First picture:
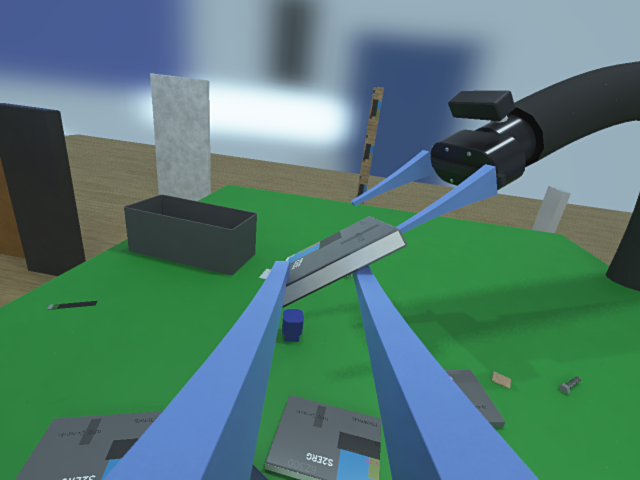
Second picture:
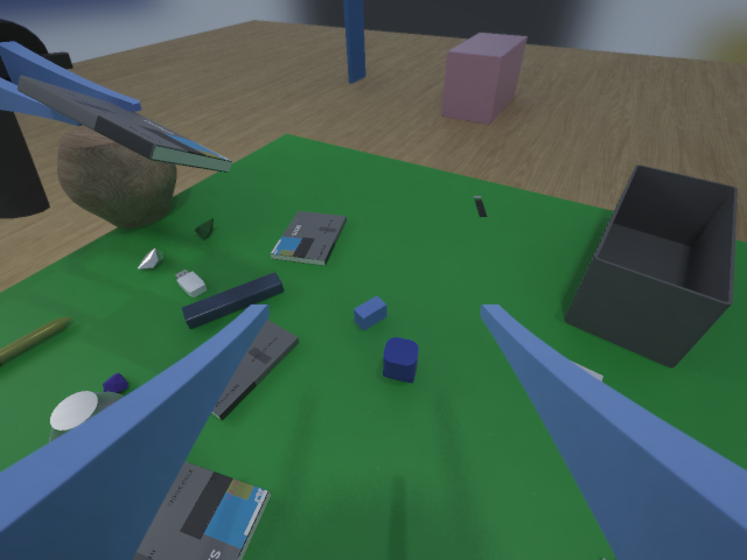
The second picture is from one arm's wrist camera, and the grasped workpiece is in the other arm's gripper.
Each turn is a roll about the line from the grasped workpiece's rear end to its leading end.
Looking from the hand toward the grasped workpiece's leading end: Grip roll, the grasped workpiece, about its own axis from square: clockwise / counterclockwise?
counterclockwise
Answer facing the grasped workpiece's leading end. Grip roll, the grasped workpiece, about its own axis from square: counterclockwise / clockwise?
clockwise
